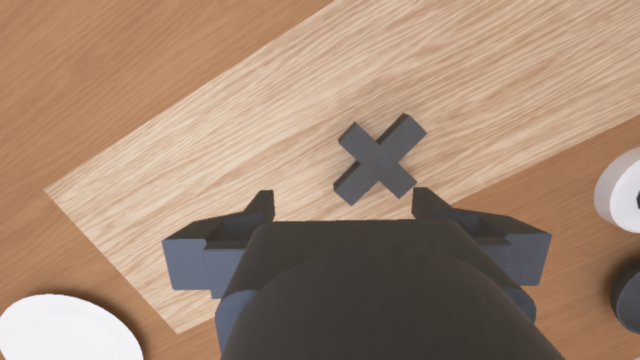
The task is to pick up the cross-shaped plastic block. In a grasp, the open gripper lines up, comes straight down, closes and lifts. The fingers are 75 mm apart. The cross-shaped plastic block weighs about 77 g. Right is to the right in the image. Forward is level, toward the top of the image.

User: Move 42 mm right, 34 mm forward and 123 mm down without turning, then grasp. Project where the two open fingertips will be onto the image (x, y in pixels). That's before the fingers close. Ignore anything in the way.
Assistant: (339, 116) and (420, 115)

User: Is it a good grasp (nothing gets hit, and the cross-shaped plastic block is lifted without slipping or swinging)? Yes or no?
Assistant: No
